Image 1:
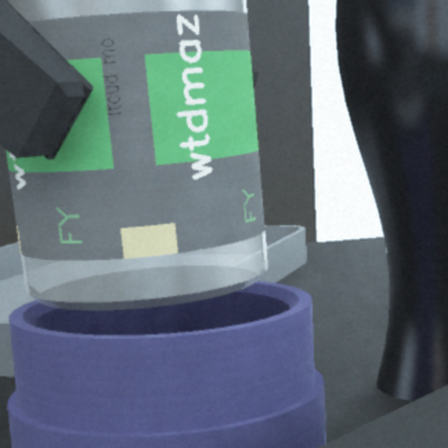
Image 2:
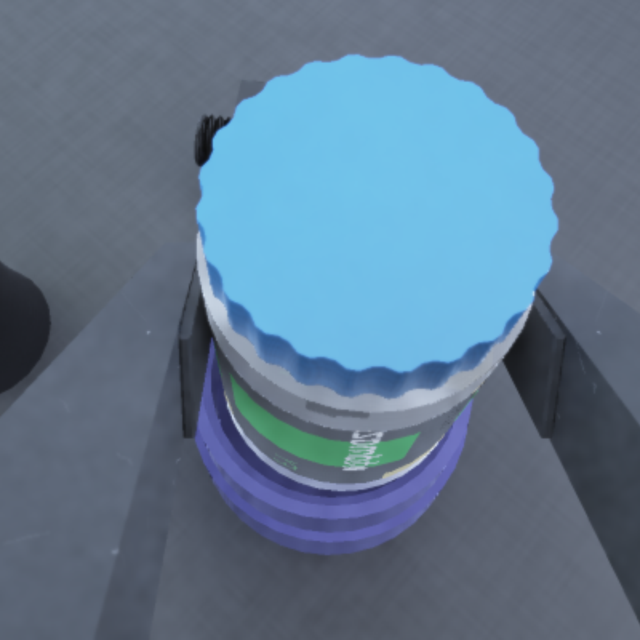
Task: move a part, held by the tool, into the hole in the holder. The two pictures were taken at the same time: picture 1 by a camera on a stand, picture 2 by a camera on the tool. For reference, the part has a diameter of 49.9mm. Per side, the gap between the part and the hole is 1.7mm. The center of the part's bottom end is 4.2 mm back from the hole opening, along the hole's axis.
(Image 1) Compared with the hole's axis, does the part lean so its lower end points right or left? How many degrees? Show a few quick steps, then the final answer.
Lower end at (149, 285)
50 mm back along its center line: (122, 37)
If it were straight, that would be at (132, 37)
The difference has a component of 9.8 px left
At about 5.12 px/mm, that's 9.8 / 5.12 = 1.9 mm
Its rear end leans asin(1.9 / 50) = 2° that way, so its lower end points right
Final answer: right, 2 degrees
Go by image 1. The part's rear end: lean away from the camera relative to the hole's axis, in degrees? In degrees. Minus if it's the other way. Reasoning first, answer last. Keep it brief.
If it were straight, the part would be seen about 80° from end-on
It's seen about 80° from end-on
Its rear end leans 80 - 80 = 0°
Final answer: 0
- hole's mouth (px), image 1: (163, 304)
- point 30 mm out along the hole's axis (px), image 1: (153, 160)
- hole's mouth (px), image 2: (330, 371)
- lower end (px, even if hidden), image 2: (339, 373)
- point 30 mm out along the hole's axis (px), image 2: (334, 320)
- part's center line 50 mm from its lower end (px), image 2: (358, 281)
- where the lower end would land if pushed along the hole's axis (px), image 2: (338, 379)
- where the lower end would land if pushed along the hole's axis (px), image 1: (150, 305)
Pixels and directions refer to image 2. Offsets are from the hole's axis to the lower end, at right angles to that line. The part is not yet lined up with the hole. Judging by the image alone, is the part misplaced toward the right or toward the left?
Toward the right
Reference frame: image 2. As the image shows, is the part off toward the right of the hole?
Yes
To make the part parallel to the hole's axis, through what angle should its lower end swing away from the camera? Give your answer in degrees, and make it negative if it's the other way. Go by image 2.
-1
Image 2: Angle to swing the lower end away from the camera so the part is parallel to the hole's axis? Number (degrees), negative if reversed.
-1
